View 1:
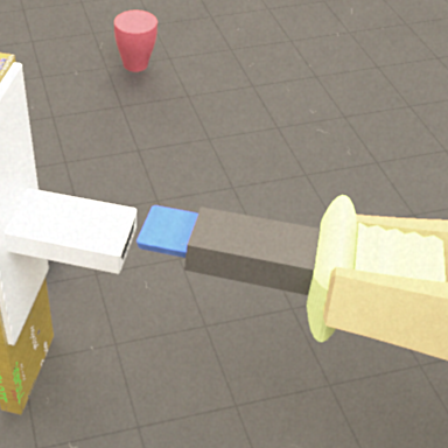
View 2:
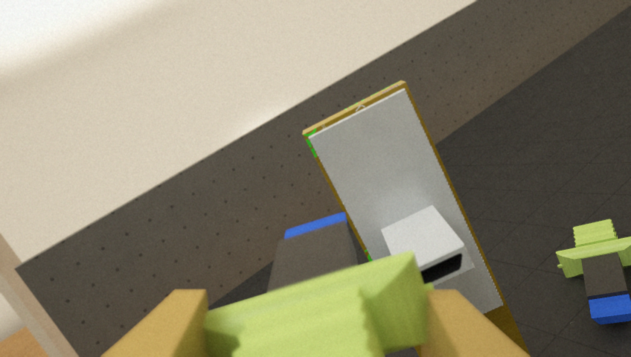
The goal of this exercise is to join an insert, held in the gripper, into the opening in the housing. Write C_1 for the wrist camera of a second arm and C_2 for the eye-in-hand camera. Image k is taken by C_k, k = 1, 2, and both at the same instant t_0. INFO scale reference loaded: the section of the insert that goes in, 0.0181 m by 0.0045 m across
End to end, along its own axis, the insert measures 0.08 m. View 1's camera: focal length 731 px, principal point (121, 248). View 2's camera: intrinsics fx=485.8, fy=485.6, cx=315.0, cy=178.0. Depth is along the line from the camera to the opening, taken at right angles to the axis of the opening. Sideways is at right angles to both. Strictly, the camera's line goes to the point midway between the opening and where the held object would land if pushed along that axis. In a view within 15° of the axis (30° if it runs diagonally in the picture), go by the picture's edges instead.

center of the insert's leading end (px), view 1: (144, 228)
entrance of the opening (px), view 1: (128, 240)
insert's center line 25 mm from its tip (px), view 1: (230, 245)
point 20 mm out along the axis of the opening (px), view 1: (184, 251)
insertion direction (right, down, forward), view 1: [-0.96, -0.19, 0.19]
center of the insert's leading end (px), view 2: (317, 227)
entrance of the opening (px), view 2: (437, 271)
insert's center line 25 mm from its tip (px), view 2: (316, 263)
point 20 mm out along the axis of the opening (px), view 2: (455, 302)
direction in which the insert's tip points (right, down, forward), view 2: [0.01, -0.25, 0.97]
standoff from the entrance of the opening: 12 mm
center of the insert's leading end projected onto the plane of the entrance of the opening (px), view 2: (316, 213)
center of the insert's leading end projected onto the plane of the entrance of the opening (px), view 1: (104, 221)

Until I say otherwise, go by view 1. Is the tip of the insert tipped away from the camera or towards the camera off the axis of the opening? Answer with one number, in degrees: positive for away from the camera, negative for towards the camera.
2

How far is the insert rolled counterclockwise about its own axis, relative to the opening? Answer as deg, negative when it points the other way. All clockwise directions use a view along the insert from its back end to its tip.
-9

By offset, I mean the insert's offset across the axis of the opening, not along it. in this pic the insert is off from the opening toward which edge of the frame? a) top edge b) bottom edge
a

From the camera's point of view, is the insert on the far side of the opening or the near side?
The near side

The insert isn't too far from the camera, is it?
No, it isn't.

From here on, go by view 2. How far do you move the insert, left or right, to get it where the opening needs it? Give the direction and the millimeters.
30 mm right

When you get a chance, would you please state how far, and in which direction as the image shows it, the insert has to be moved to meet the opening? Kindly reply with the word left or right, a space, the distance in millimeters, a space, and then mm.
right 30 mm
